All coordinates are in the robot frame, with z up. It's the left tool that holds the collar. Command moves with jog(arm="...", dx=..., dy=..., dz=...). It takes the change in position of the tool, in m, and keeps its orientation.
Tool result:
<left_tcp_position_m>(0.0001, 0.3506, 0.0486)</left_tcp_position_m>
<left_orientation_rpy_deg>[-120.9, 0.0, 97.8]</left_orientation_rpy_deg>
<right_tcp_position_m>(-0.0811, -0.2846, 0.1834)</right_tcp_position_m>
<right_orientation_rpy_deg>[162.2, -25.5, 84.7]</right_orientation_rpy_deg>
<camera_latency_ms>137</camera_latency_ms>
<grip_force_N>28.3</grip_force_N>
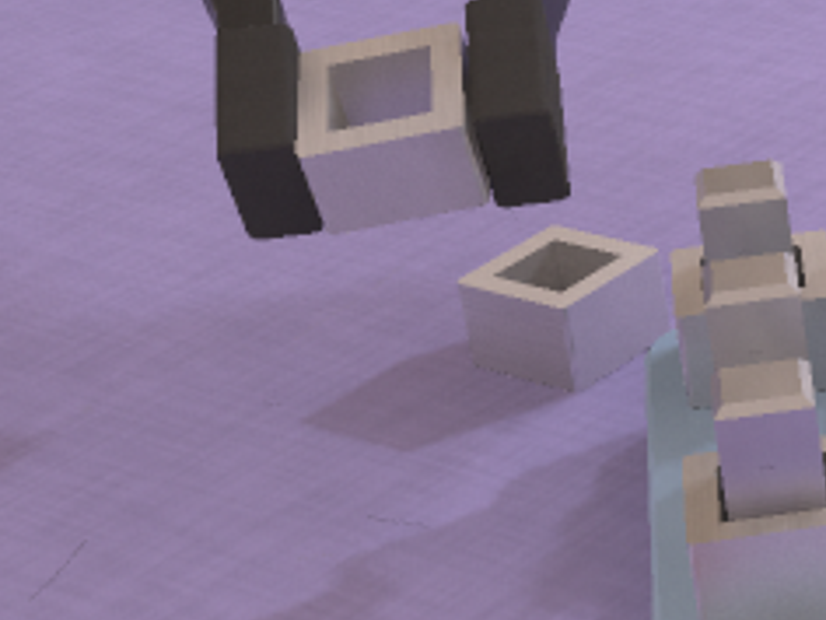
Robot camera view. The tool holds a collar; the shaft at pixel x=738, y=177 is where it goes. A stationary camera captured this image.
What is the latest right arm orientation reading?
[162.2, -25.5, 84.7]
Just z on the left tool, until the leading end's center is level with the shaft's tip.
jog(arm="left", dx=0.0000, dy=0.0000, dz=-0.0042)
